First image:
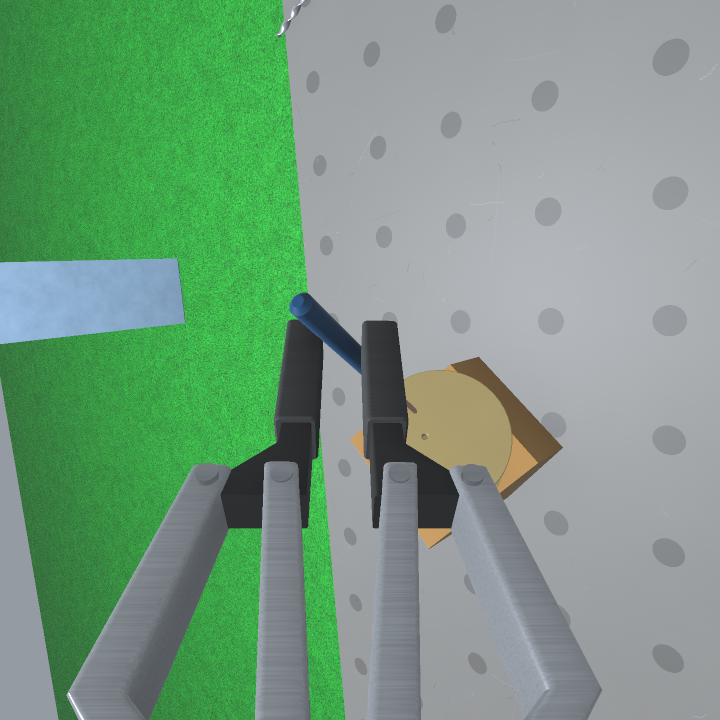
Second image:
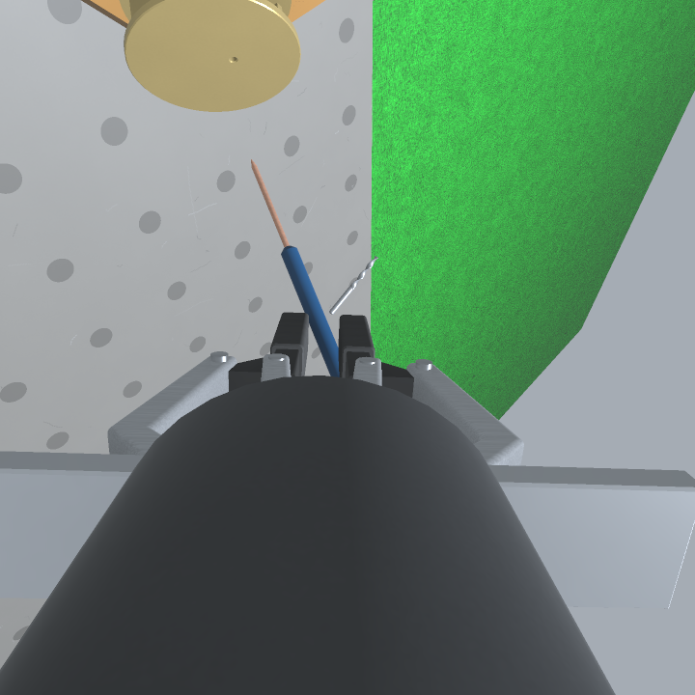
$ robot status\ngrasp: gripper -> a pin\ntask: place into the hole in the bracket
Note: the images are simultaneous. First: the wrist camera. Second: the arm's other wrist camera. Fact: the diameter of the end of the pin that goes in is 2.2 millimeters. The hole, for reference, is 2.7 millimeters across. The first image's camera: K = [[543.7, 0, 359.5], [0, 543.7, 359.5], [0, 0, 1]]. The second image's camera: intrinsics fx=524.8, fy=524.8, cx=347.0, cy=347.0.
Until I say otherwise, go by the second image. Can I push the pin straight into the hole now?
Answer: Not yet. Swing the pin's back end 13 deg to the left, pivoting on its leading end. Shift the pin 1.4 mm to the left and 2.3 mm away from the viewer. Then guide it straight in.
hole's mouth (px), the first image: (424, 436)
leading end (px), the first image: (416, 412)
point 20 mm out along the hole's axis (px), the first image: (422, 424)
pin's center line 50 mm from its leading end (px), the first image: (371, 371)
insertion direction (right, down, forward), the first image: [0.15, 0.40, 0.91]
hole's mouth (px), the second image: (233, 59)
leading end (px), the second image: (251, 159)
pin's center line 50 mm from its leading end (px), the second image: (299, 277)
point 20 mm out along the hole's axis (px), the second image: (240, 106)
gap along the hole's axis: 43.7 mm
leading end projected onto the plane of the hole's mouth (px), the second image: (236, 55)
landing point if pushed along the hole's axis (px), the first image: (422, 441)
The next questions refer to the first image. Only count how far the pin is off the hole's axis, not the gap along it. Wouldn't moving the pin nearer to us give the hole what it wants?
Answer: No
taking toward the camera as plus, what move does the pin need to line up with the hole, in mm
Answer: -2.0 mm
